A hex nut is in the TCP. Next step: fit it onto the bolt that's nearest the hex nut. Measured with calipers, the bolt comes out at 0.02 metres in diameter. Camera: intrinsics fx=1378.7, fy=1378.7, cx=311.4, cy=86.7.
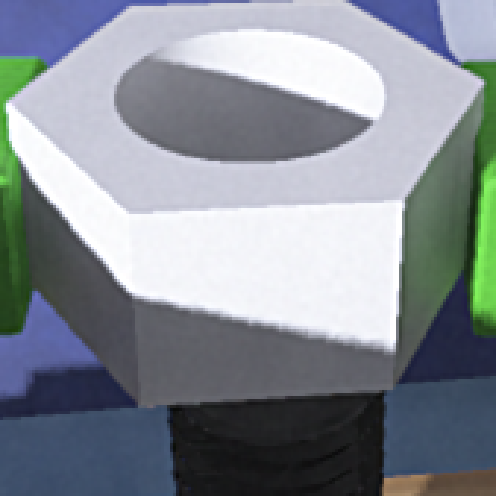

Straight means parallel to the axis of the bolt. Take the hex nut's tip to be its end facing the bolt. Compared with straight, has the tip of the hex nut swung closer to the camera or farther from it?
closer
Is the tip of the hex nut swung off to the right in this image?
No.
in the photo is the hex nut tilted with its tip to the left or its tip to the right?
left
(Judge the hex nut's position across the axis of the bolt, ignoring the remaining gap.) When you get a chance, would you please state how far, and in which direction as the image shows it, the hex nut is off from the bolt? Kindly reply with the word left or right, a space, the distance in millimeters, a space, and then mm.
left 1.7 mm
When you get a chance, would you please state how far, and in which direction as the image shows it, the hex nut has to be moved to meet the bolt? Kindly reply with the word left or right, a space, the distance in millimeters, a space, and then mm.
right 1.7 mm
